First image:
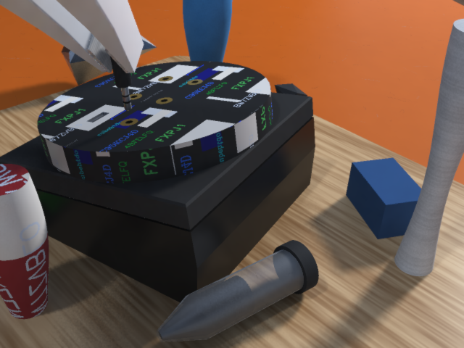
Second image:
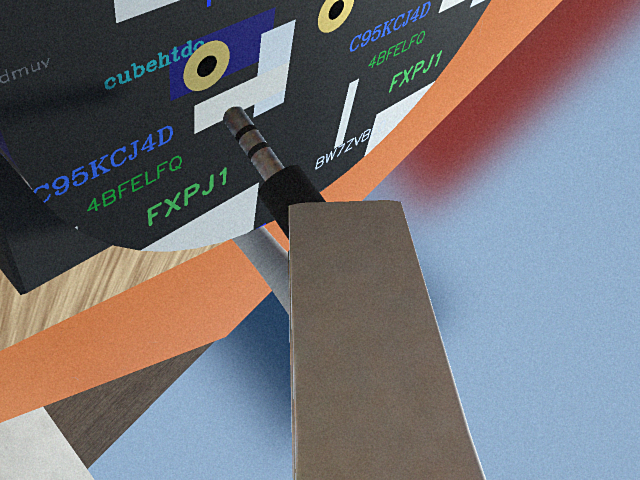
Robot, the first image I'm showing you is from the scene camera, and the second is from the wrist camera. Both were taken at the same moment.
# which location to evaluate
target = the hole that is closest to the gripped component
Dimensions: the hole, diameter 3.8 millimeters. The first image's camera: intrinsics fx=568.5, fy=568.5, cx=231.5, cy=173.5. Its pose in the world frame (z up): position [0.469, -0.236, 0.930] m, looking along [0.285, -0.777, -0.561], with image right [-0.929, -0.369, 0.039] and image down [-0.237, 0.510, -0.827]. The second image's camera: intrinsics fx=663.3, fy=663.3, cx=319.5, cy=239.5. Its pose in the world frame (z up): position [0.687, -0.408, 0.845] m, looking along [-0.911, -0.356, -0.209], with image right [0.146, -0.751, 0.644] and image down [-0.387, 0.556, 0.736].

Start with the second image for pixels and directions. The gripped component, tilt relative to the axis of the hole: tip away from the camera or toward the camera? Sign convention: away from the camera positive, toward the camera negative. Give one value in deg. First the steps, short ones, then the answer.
Tip at [230, 112]
10 mm back along its center line: [265, 161]
If it were straight, that would be at [274, 151]
The difference has a component of 1.9 px away from the camera
At about 3.29 px/mm, that's 1.9 / 3.29 = 0.6 mm
Its tail end leans asin(0.6 / 10) = 3° that way, so its tip points toward the camera
=> -3
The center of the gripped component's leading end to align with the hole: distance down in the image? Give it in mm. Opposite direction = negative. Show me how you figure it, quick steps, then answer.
Tip at [230, 112], hole at [206, 66]
Gap along the axis ≈ 7.8 mm
Pushed straight in, it lands at [199, 83]
Its miss has a component of 18.0 px down in the image
Scale that way ≈ 6.45 px/mm
Offset = 18.0 / 6.45 = 2.8 mm
=> -2.8
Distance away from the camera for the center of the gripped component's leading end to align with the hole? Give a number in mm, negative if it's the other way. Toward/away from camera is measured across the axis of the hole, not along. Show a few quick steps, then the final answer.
The second image: tip at [230, 112], hole at [206, 66]
The first image: tip at [128, 109], hole at [129, 122]
Let g be the gap along the axis, d the offset away from the second image's camera, and s the offset downward in the second image
s ≈ 2.8 mm
In the second image it looks 7.0 mm out along the axis: 0.79 g + 0.61 d - 0.01 s = 7.0
In the first image it looks 1.0 mm across the axis (right is positive): 0.99 d - 0.15 s = 1.0
Solving: g = 7.8 mm, d = 1.4 mm
=> -1.4
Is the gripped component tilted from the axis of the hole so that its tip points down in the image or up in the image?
Up
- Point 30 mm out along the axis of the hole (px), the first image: [116, 63]
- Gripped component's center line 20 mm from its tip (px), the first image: [121, 72]
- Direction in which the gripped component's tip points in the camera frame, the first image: [0.03, 0.77, 0.64]
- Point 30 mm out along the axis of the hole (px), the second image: [341, 185]
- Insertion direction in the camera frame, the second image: [-0.68, -0.64, 0.35]
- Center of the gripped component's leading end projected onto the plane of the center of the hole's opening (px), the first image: [131, 124]
